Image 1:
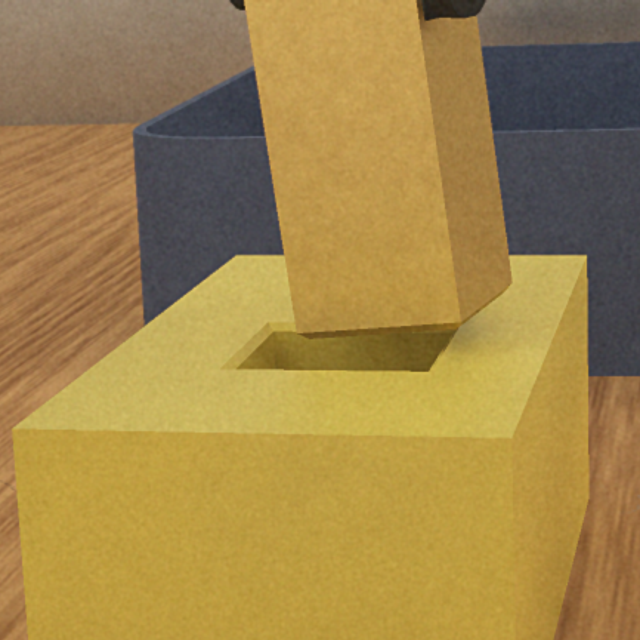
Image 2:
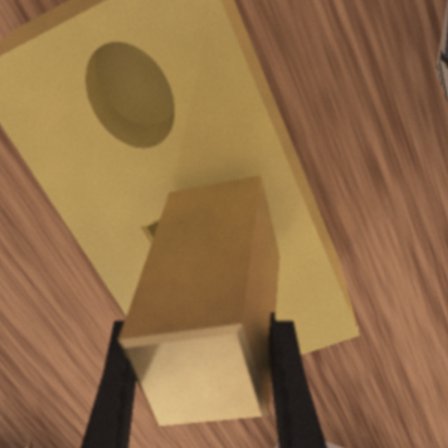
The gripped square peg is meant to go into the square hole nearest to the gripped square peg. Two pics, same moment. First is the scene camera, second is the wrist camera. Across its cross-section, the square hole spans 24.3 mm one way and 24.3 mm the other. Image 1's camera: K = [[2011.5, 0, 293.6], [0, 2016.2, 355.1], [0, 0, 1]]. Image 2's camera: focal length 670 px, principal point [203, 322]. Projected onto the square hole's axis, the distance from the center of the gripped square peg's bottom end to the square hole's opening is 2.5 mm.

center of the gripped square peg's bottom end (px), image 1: [408, 315]
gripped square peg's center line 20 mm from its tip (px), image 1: [385, 162]
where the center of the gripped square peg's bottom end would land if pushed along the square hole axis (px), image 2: [226, 217]
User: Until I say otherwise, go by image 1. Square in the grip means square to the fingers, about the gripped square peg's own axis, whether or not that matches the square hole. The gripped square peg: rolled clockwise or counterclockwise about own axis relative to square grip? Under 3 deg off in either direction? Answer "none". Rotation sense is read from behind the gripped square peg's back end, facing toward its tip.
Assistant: counterclockwise
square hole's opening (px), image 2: [211, 249]
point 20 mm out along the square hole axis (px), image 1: [339, 189]
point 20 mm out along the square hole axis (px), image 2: [209, 293]
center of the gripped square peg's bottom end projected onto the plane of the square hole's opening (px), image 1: [408, 334]
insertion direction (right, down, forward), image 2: [0.02, -0.59, 0.81]
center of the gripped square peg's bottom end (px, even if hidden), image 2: [226, 222]
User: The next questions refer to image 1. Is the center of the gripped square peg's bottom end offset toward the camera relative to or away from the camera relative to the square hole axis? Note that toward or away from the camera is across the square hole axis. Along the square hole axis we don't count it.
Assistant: away
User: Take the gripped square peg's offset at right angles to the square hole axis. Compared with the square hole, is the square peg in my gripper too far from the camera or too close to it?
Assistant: It's too far from the camera.
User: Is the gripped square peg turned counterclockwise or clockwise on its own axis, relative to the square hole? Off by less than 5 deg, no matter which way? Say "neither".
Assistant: clockwise
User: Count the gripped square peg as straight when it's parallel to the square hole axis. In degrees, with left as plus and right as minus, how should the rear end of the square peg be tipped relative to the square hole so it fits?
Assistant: -6°
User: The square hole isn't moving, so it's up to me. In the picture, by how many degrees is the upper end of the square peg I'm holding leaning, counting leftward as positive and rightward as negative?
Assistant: 6°
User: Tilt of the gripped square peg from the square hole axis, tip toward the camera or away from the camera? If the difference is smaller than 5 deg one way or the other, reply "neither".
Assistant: neither
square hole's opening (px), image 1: [344, 345]
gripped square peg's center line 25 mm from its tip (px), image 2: [214, 282]
